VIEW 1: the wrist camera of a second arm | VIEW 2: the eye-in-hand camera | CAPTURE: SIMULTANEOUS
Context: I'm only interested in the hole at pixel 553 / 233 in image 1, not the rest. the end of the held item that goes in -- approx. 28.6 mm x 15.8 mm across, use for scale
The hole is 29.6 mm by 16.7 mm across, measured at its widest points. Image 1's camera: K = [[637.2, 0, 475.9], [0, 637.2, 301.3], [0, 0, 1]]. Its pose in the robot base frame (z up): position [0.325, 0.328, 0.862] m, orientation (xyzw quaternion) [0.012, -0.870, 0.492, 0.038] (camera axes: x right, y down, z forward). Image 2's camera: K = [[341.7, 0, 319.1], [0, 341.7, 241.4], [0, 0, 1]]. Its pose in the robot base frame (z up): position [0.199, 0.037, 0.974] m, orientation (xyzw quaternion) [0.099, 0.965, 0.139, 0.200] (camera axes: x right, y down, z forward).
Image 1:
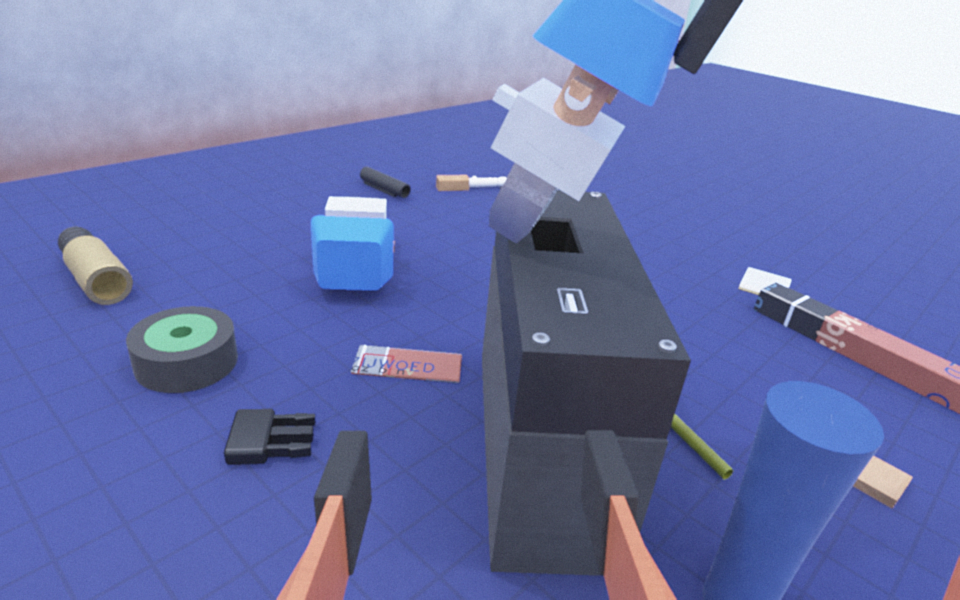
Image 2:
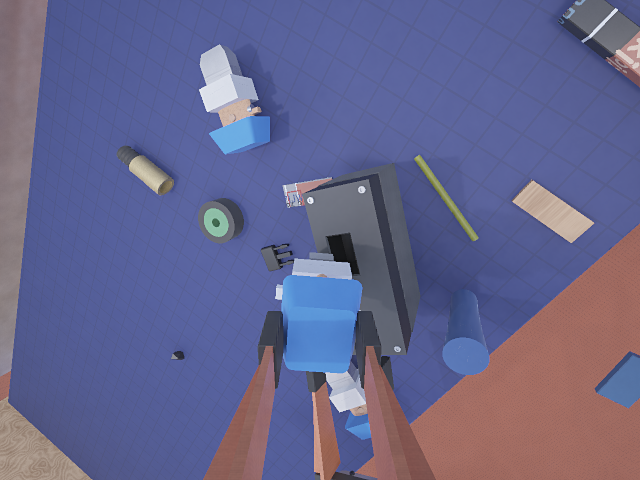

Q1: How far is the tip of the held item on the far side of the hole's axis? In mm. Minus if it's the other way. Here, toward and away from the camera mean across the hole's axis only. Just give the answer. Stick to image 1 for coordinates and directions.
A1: -8
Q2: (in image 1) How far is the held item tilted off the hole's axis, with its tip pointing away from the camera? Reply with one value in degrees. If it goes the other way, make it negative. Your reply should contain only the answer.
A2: 3
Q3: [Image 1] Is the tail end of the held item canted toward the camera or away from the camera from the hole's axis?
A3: Toward
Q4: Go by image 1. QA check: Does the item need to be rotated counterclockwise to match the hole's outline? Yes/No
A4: Yes
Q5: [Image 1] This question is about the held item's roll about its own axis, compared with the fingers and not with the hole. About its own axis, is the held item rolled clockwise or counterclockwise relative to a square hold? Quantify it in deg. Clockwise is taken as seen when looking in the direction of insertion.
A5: 5° clockwise
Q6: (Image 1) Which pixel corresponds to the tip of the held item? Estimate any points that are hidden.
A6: [510, 225]
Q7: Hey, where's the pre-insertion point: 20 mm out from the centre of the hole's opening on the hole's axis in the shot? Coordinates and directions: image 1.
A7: [560, 184]
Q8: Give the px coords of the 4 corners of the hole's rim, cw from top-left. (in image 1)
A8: [528, 216], [569, 219], [580, 252], [535, 249]
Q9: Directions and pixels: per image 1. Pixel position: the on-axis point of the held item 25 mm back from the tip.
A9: [542, 168]
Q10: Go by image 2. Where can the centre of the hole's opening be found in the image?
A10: [342, 255]
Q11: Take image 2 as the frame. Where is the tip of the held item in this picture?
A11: [319, 268]
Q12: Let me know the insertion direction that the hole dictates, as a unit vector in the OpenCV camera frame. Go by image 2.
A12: [0.36, -0.31, 0.88]
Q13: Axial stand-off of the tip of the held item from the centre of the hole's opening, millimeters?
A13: 5 mm
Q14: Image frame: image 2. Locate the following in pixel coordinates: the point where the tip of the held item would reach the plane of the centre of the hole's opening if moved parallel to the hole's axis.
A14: [321, 265]
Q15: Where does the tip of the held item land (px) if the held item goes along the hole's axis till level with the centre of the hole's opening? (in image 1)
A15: [509, 236]
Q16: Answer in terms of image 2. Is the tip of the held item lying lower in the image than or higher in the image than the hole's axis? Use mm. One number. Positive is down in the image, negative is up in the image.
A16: 10
